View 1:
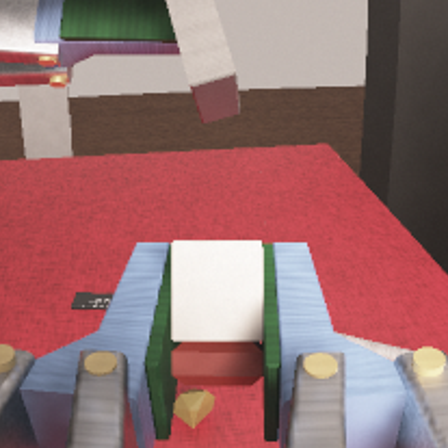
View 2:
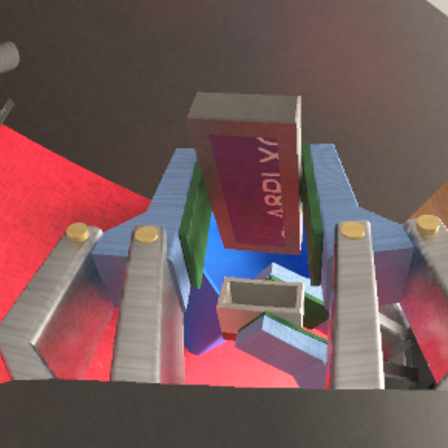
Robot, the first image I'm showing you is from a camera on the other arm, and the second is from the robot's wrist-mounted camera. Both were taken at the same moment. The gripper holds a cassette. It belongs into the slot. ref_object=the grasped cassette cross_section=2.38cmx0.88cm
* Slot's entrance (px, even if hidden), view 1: [221, 248]
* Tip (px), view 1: [218, 101]
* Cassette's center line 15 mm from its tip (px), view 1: [198, 36]
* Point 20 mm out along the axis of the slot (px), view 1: [222, 147]
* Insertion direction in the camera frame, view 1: [0.01, 0.96, -0.27]
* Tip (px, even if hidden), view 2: [263, 241]
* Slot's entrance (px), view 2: [261, 294]
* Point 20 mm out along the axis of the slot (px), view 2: [257, 257]
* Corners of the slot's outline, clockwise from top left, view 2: [228, 280], [297, 285], [295, 308], [223, 302]
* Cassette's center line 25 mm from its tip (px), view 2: [256, 195]
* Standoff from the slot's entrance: 28.9 mm
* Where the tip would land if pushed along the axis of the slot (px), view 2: [267, 296]
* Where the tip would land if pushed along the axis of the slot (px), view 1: [217, 247]
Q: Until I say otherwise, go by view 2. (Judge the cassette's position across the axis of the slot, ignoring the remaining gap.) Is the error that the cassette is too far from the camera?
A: No
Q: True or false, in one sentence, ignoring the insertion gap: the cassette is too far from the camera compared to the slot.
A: False, it is not too far from the camera.
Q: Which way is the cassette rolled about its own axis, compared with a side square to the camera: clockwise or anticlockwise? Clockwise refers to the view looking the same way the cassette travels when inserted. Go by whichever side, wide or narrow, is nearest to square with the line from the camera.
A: Clockwise
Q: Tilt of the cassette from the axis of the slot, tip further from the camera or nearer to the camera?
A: Further
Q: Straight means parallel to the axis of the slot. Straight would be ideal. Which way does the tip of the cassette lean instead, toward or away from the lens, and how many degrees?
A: Away from the lens, 16°
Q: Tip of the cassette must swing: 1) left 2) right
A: 1
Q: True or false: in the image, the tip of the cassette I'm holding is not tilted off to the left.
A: True
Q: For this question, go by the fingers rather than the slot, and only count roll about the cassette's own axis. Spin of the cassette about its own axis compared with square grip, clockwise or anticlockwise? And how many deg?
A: Clockwise, 8°
